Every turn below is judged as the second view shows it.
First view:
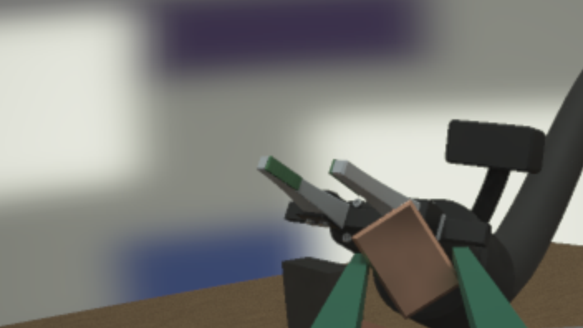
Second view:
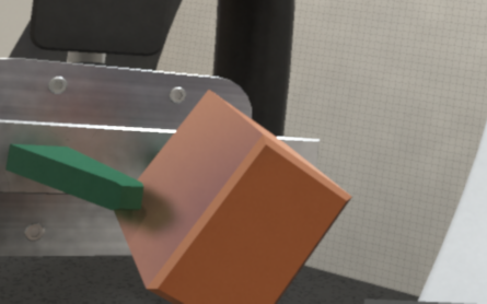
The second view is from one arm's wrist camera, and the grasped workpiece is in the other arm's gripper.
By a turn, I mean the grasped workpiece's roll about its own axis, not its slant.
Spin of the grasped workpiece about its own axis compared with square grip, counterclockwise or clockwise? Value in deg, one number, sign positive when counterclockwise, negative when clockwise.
-29
